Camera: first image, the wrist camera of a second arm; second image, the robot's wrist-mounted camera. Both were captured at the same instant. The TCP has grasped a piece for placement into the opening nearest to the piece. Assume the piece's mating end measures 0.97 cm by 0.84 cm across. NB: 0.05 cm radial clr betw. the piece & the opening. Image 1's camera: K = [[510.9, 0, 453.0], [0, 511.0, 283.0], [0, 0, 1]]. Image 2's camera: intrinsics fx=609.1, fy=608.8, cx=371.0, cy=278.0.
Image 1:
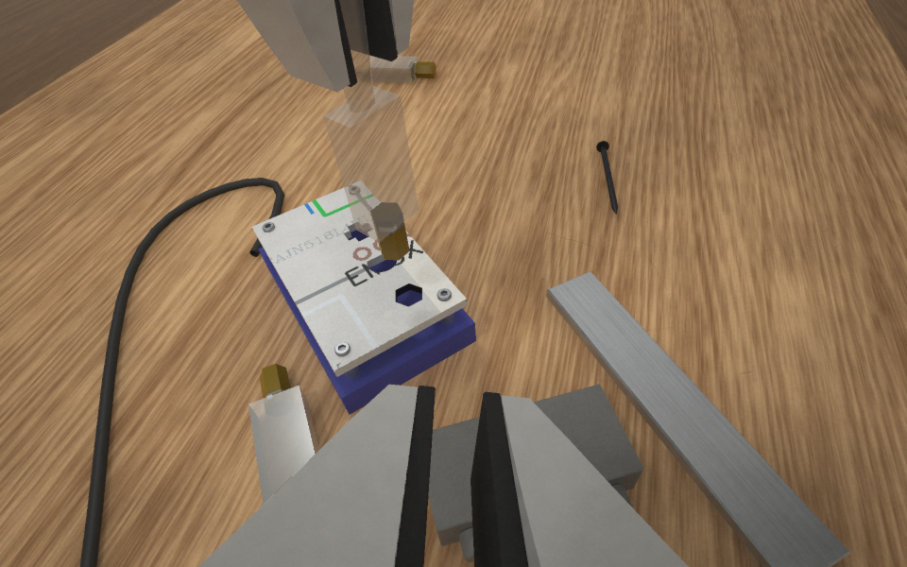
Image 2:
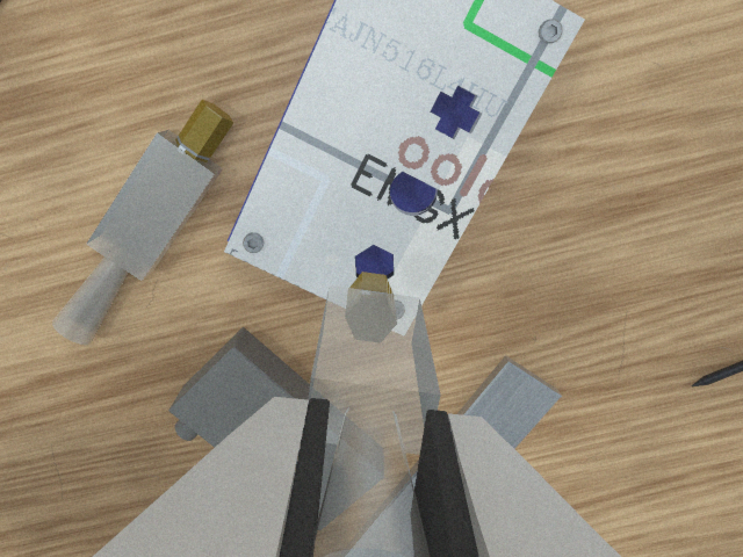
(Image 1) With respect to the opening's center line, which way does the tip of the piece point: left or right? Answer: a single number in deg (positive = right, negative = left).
0.0

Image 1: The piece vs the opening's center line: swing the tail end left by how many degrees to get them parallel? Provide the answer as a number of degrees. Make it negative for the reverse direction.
0.0

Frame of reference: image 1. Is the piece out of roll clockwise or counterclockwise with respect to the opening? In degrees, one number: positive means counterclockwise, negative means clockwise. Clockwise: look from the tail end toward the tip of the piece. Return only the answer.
+18.6

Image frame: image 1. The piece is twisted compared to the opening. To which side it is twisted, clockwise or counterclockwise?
Counterclockwise
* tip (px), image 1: (394, 250)
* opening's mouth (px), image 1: (408, 294)
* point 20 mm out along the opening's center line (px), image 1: (400, 254)
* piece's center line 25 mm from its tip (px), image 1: (380, 187)
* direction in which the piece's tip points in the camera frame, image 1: [0.07, 0.66, 0.74]
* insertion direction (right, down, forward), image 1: [0.07, 0.66, 0.74]
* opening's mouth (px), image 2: (374, 265)
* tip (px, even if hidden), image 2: (371, 291)
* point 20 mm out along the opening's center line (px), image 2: (375, 293)
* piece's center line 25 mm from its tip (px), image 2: (371, 340)
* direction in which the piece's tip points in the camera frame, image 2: [0.00, -0.32, 0.95]
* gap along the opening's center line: 21.7 mm
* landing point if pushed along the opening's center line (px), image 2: (371, 261)
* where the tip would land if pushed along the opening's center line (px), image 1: (404, 295)
